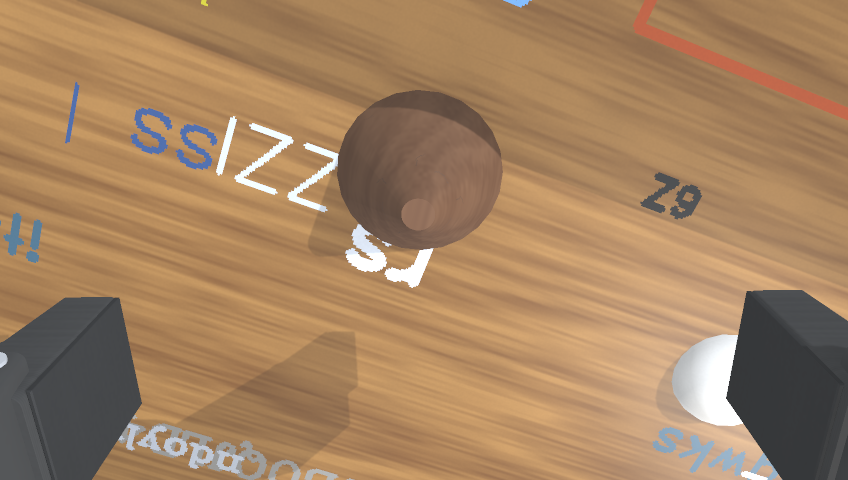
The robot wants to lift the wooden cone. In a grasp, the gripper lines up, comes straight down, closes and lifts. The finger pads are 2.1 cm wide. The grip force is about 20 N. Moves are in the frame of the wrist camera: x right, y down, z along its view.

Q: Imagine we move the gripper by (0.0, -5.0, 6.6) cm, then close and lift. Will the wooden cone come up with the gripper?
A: No.

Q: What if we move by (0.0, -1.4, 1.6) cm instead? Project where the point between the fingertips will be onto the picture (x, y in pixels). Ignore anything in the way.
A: (431, 263)
